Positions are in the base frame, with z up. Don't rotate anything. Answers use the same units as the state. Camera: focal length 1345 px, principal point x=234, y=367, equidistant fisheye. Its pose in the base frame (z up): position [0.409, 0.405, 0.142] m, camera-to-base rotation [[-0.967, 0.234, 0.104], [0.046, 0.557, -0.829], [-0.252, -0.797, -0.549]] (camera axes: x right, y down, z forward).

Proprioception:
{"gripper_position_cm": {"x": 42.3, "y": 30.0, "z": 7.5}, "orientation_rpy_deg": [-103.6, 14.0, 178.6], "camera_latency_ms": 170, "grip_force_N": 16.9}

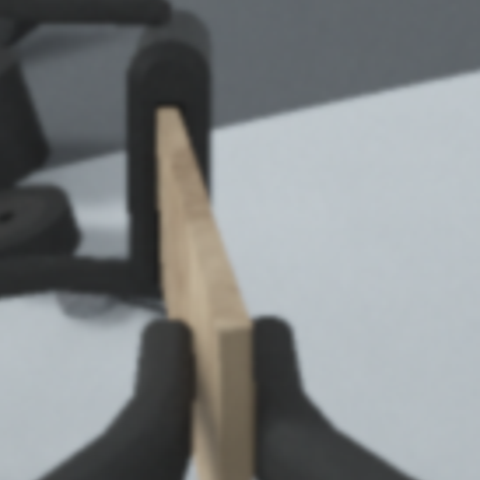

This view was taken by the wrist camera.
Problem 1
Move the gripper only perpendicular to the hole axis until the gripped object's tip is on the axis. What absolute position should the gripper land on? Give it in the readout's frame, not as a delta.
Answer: {"x": 42.3, "y": 30.0, "z": 7.5}
